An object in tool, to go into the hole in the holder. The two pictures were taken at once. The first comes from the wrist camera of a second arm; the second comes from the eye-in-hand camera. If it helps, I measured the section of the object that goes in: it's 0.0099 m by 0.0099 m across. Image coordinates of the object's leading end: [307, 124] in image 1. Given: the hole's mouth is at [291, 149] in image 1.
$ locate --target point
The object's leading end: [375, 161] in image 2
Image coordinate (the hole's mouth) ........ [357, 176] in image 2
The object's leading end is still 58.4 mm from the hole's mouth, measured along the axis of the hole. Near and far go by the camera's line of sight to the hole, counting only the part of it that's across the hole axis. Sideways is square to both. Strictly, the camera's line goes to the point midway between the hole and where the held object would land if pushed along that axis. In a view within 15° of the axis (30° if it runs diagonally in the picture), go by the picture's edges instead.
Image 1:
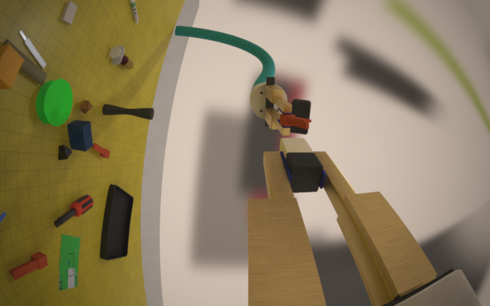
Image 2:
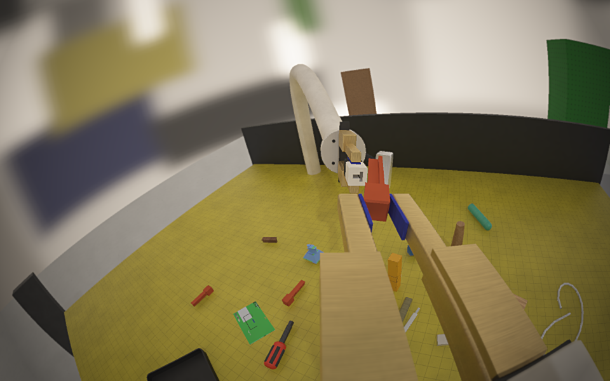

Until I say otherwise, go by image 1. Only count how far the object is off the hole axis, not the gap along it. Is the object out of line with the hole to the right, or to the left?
right

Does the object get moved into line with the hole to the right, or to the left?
left

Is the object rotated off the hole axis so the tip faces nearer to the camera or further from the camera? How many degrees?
1° nearer

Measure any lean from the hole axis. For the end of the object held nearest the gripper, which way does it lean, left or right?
left
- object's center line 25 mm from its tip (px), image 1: [296, 121]
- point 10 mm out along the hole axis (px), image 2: [359, 179]
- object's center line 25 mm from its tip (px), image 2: [375, 178]
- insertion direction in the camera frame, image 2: [0.03, -0.34, 0.94]
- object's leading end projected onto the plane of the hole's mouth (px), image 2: [361, 147]
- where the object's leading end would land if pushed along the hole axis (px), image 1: [327, 147]
